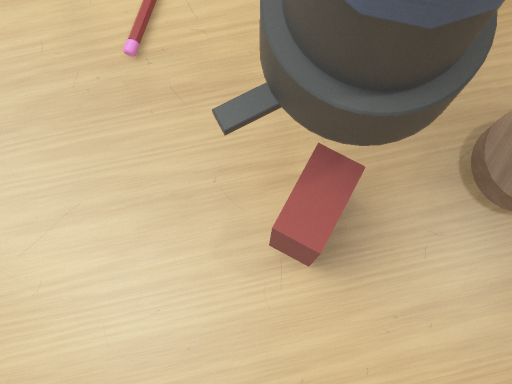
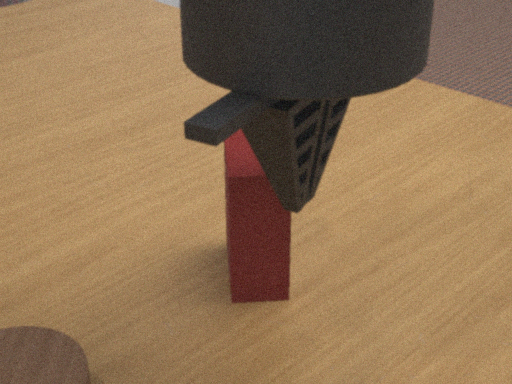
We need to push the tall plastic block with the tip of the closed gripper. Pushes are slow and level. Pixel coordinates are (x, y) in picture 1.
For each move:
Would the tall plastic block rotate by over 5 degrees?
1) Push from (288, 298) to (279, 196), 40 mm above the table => Yes.
